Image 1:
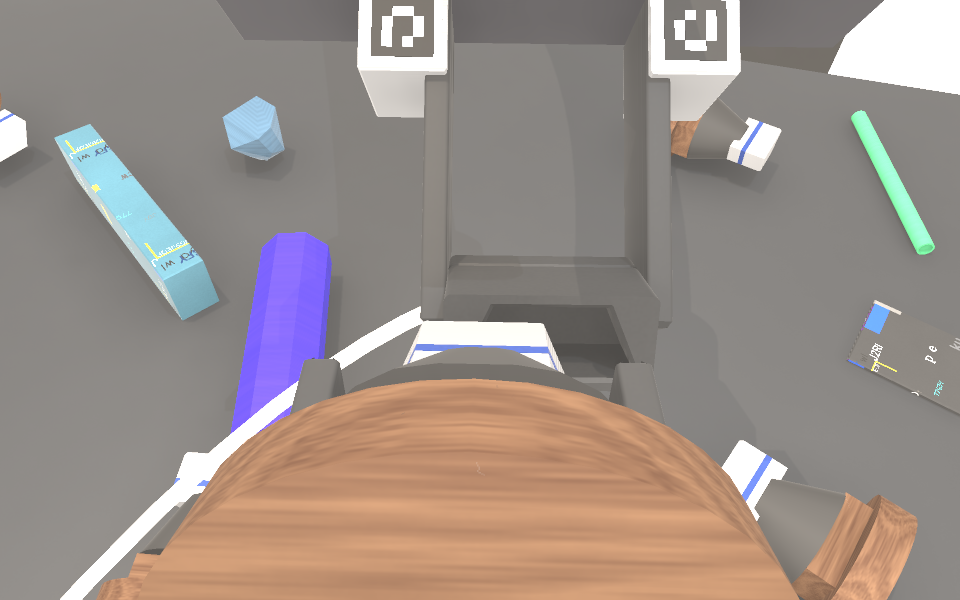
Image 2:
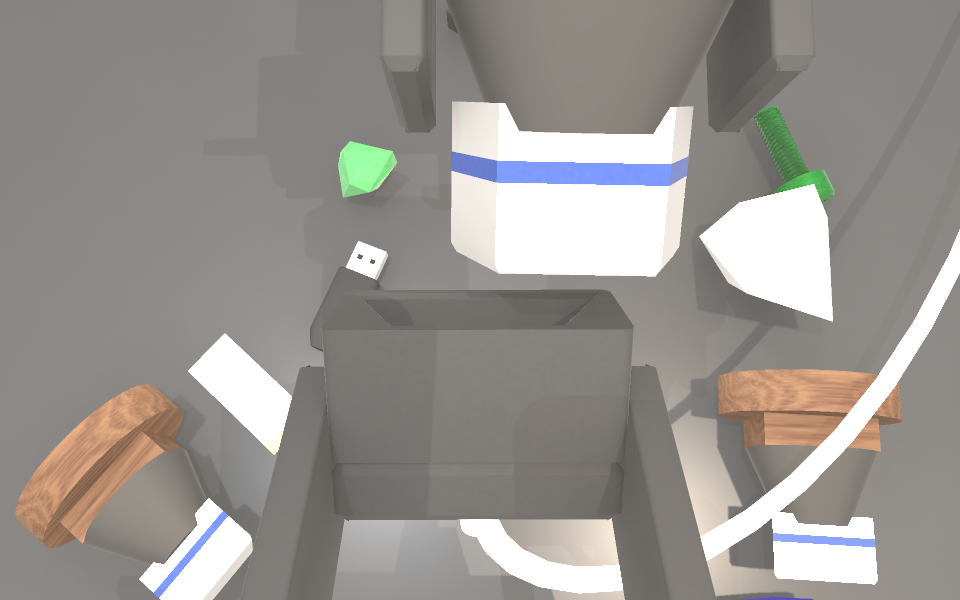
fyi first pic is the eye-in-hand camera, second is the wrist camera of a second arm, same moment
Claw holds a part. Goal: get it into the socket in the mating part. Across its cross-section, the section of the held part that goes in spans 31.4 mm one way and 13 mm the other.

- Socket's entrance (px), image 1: [550, 344]
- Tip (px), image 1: [482, 355]
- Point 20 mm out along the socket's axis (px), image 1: [561, 395]
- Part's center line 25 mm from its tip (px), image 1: [479, 429]
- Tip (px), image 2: [570, 263]
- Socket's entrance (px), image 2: [477, 307]
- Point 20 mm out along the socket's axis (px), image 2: [477, 153]
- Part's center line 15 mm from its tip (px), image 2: [577, 144]
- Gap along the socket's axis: 6.0 mm
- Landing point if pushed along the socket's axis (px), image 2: [569, 308]
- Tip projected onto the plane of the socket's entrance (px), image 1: [482, 341]
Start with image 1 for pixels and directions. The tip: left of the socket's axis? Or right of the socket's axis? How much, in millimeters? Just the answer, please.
11.8 mm left
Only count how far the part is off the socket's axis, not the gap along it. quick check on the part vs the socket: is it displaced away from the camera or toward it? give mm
toward the camera, 2.0 mm
